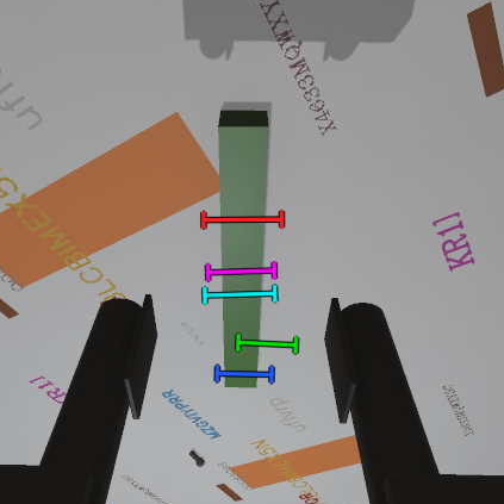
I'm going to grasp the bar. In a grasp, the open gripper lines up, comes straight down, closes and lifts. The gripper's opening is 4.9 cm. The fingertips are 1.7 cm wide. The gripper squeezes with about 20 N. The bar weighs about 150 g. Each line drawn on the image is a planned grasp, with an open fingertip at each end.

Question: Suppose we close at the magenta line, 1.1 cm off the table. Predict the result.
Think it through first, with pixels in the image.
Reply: Open fingertips: [208, 272] and [274, 270]
Way in: clear.
The fingers overlap it by 1.4 cm from their tips.
Width at the pads: 2.8 cm
Once gripped, the pads press on it head-on.
Weight: about 150 g
Center of mass: [242, 274], 0.2 cm horizontally from the middle of where it's gripped
The pads can hold that.
Answer: It's held firmly, and lifts cleanly.
